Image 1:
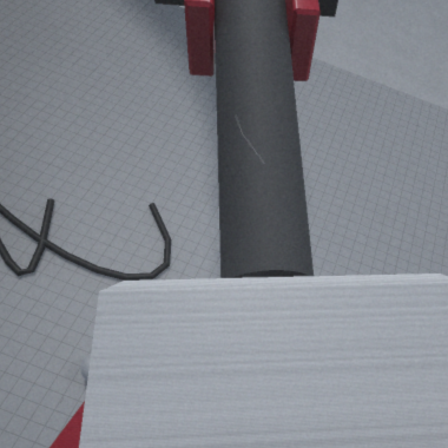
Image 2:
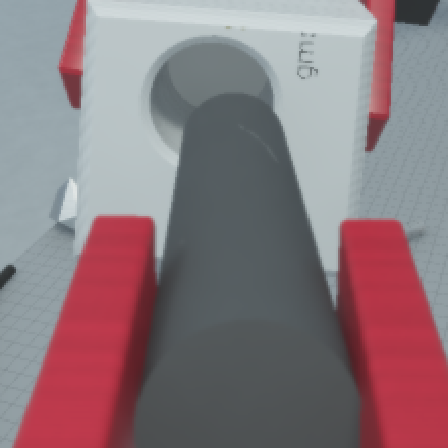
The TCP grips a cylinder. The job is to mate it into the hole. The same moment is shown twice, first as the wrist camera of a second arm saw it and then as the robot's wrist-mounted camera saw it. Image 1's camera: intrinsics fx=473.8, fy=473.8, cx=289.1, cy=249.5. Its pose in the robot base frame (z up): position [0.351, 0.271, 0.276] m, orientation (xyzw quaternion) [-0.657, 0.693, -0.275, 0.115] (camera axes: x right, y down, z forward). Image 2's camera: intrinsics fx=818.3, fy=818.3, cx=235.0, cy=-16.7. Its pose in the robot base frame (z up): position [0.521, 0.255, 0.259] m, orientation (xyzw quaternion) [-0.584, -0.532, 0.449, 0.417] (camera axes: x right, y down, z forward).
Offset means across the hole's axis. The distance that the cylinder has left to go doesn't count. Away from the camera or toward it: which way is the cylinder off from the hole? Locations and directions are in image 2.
away

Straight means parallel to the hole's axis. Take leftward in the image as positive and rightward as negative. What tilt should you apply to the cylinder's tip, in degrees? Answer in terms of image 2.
-2°

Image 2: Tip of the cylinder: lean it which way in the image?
Right

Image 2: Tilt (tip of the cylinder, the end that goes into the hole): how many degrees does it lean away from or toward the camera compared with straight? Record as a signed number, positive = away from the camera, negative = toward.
2°

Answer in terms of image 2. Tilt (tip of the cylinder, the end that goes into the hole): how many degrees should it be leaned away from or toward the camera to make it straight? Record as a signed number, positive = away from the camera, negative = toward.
-2°
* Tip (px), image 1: (268, 286)
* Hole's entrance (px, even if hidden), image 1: (294, 307)
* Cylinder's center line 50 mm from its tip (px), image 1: (254, 78)
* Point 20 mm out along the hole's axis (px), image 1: (289, 208)
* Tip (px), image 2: (233, 142)
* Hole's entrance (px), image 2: (211, 106)
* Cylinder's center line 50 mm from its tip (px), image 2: (240, 270)
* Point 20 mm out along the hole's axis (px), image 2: (205, 142)
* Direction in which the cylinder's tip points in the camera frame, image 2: [-0.02, -0.09, 1.00]
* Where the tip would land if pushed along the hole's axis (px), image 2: (234, 132)
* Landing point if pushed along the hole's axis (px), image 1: (269, 315)
